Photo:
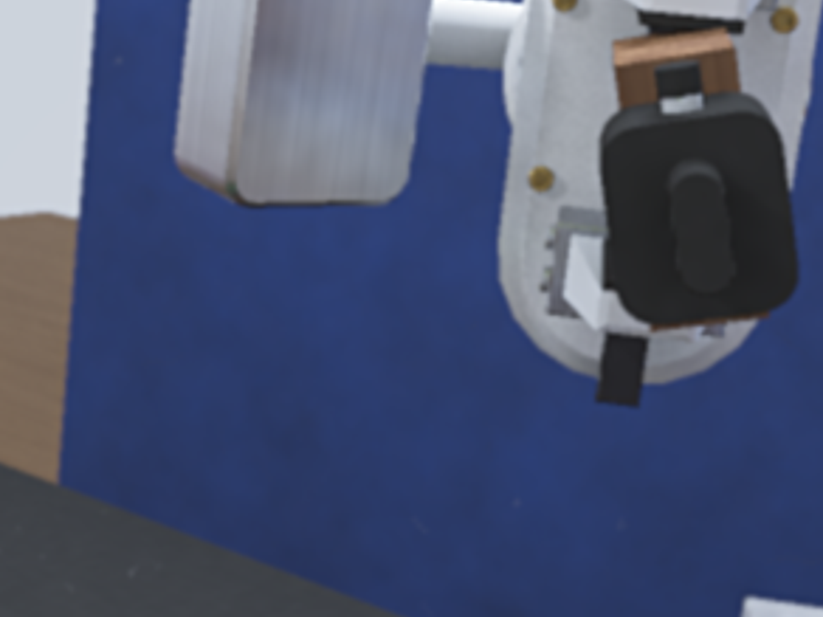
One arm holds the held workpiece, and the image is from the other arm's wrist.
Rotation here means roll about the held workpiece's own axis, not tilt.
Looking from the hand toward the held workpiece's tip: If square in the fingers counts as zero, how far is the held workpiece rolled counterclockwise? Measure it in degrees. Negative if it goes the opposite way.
-15
